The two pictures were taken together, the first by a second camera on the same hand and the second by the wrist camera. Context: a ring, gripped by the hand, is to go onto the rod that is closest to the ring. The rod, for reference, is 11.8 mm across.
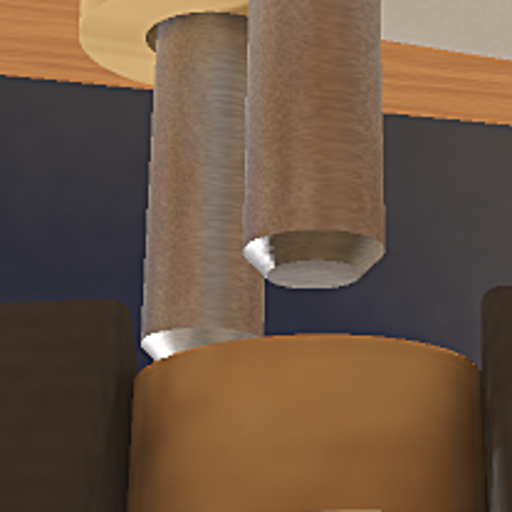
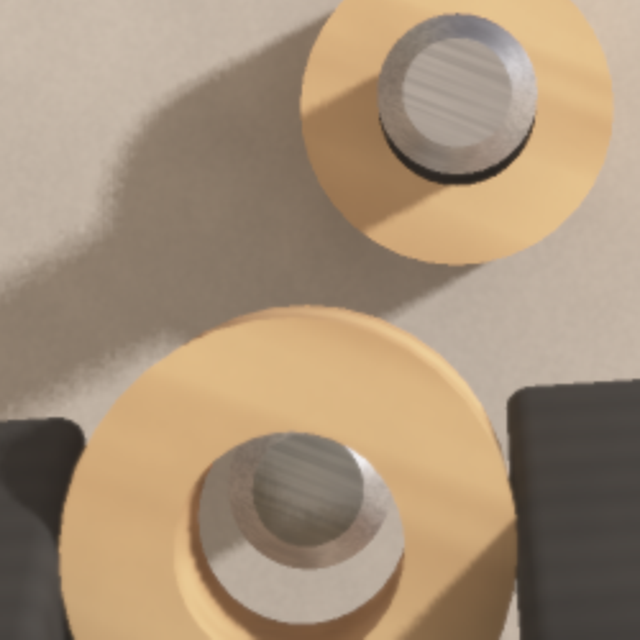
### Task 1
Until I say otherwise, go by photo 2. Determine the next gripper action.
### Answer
It's lined up and straight, so slide it straight on.

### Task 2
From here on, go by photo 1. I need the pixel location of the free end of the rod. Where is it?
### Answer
(314, 274)

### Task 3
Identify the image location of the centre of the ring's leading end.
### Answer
(309, 380)

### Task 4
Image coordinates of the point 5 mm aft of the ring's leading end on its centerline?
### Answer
(309, 443)

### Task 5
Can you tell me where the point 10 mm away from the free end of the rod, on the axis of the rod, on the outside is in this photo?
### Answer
(313, 397)

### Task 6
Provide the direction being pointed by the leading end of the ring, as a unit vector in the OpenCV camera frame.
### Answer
[-0.04, -0.88, 0.48]

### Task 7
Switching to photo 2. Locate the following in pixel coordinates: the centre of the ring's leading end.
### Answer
(304, 515)

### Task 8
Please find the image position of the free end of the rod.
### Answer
(308, 489)

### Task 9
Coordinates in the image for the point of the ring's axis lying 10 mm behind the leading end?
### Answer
(292, 542)

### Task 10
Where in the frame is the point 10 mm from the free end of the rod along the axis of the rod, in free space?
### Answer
(297, 512)

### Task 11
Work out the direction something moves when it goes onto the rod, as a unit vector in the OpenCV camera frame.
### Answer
[-0.03, 0.11, 0.99]

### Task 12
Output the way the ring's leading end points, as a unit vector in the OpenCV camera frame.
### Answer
[-0.03, 0.11, 0.99]

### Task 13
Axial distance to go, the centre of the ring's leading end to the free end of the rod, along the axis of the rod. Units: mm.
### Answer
8.7 mm

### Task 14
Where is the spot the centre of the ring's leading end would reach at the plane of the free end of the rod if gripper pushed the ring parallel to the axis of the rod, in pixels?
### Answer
(313, 495)

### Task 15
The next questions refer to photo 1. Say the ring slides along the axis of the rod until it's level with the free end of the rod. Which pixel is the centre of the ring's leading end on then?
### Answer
(310, 273)
